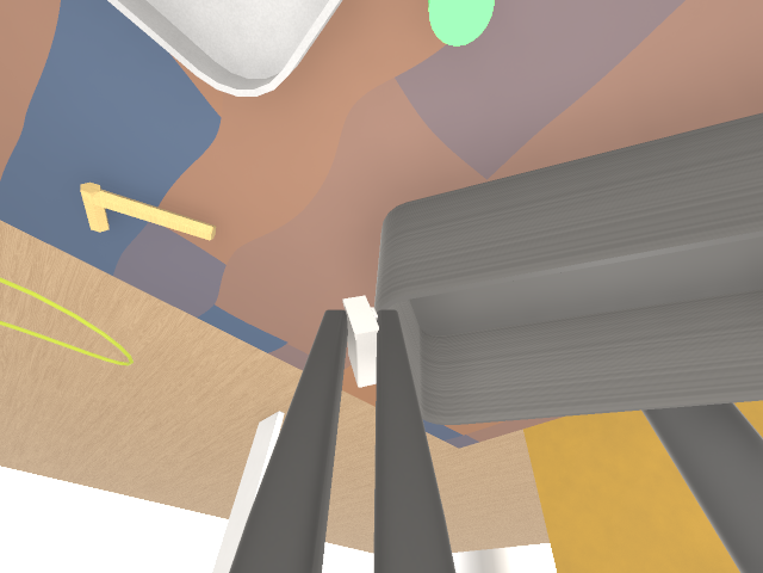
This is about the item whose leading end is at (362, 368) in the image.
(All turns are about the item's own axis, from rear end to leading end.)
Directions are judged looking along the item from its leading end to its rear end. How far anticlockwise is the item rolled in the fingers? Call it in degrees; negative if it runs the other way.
-16
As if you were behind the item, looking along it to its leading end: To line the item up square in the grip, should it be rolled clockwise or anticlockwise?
clockwise
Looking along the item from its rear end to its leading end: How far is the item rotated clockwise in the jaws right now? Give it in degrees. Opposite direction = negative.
-16
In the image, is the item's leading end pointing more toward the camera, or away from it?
away
